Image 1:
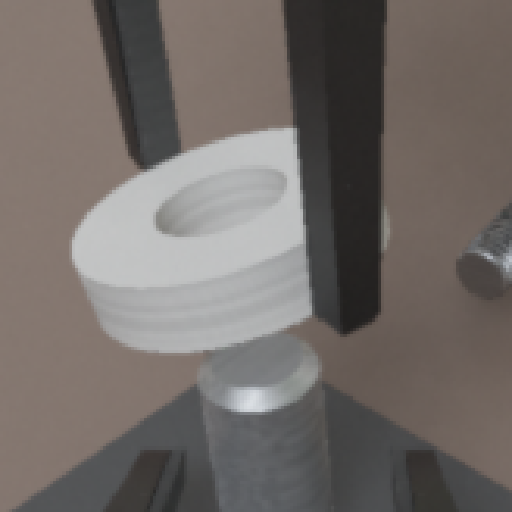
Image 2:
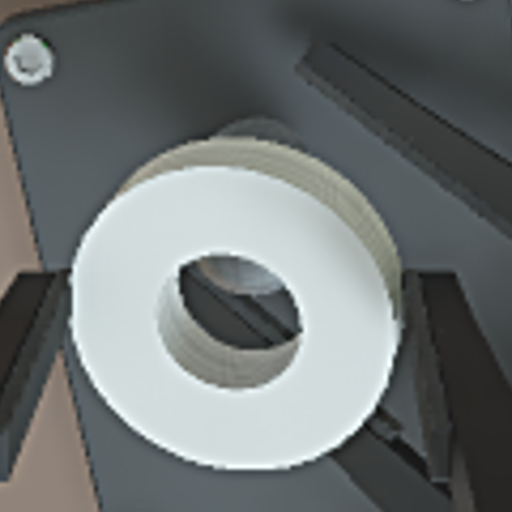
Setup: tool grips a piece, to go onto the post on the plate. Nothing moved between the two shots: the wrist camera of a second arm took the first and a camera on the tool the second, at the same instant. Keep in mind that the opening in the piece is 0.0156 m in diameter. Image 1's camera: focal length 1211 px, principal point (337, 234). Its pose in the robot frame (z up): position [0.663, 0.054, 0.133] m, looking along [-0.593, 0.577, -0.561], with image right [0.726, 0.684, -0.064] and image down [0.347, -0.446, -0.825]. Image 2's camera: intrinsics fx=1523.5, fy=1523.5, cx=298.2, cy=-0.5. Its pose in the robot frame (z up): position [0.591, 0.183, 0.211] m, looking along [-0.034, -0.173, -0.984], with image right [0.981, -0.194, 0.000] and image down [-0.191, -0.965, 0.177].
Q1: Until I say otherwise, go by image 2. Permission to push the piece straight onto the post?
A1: No. Swing the piece's tail end 11 deg right and 7 deg towards the camera, pivoting on its leading end. Then guide it straight on.
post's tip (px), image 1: (257, 358)
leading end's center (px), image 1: (242, 263)
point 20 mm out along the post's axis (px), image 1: (238, 220)
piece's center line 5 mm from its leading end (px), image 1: (229, 226)
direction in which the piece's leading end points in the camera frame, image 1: [0.26, 0.85, 0.46]
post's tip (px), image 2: (250, 241)
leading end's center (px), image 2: (246, 286)
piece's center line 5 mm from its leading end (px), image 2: (236, 307)
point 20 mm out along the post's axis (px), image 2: (245, 304)
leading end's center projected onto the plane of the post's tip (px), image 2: (250, 242)
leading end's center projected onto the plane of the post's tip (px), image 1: (255, 358)
